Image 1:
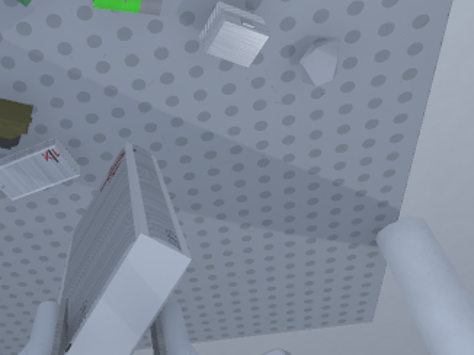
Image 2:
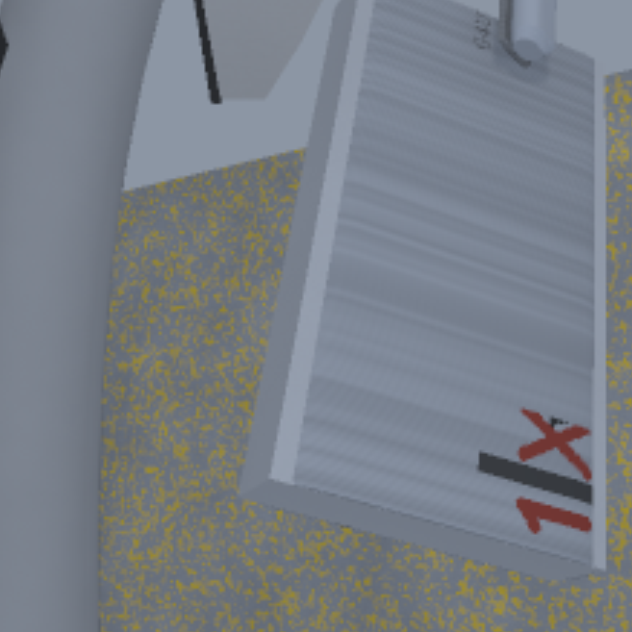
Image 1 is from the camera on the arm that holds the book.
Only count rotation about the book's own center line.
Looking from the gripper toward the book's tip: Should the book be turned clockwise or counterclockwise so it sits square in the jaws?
Counterclockwise
